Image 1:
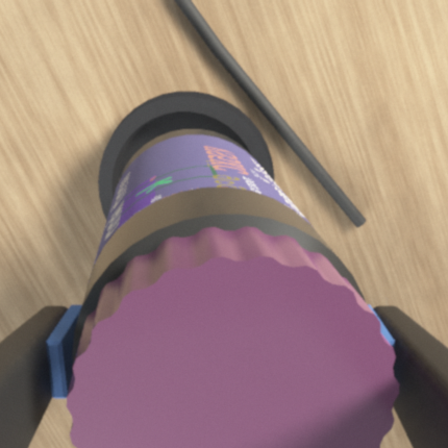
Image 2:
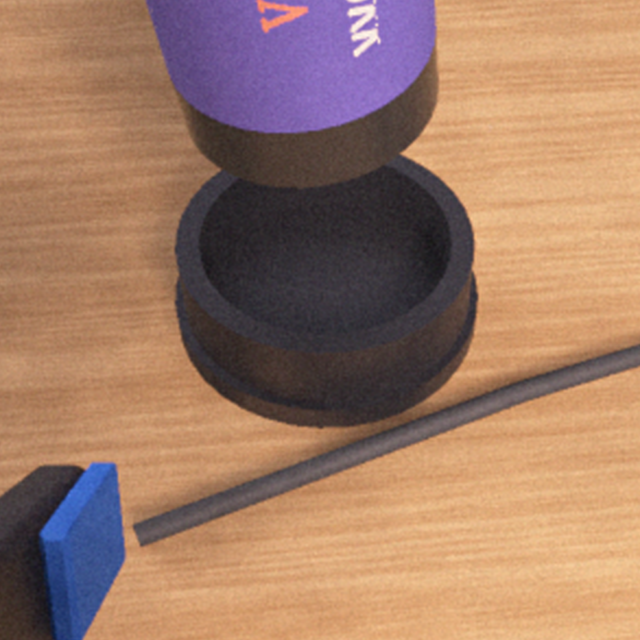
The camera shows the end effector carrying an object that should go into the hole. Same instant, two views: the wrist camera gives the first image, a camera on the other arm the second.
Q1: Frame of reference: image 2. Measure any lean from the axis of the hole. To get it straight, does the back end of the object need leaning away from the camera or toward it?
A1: Away from the camera
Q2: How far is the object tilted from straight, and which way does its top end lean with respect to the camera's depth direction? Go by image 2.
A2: 4 degrees, top end toward the camera
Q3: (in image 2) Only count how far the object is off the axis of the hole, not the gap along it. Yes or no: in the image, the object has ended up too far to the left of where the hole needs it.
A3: Yes
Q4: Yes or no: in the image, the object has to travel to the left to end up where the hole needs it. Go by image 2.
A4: No
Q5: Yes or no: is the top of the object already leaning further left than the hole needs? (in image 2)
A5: yes
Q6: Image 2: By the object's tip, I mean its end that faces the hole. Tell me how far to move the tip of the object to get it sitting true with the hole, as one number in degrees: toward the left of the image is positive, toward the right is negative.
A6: 6°
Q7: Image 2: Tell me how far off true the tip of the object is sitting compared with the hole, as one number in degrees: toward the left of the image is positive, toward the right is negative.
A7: -6°
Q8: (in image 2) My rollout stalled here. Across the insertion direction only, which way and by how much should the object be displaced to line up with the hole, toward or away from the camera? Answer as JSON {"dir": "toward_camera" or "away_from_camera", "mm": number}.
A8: {"dir": "away_from_camera", "mm": 3.9}
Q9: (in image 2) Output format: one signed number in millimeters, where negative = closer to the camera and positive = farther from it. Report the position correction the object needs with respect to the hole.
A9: 3.9
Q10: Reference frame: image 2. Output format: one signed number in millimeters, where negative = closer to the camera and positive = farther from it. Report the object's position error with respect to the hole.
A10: -3.9
